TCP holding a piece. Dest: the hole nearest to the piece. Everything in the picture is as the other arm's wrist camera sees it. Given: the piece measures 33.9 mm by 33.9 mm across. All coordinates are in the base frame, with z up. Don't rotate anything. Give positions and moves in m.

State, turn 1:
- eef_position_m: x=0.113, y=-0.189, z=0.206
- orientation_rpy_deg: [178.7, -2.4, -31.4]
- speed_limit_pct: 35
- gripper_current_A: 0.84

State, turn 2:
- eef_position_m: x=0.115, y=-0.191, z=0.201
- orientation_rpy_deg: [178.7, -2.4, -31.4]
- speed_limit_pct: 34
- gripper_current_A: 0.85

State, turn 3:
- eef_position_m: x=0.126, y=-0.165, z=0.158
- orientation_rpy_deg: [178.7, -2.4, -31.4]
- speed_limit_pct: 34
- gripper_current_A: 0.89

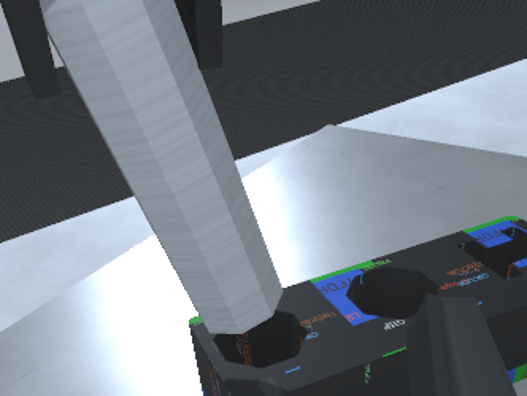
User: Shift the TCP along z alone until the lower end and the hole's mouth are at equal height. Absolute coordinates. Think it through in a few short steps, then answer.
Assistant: Now at x=0.126, y=-0.165, z=0.158
Move by x=0.000, y=0.000, z=-0.018
x: 0.126 + 0.000 = 0.126
y: -0.165 + 0.000 = -0.165
z: 0.158 - 0.018 = 0.140
So: x=0.126, y=-0.165, z=0.140

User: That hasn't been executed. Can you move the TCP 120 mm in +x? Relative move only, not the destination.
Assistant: x=0.120, y=0.000, z=0.000

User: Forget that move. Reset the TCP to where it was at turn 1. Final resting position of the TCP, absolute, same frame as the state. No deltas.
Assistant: x=0.113, y=-0.189, z=0.206
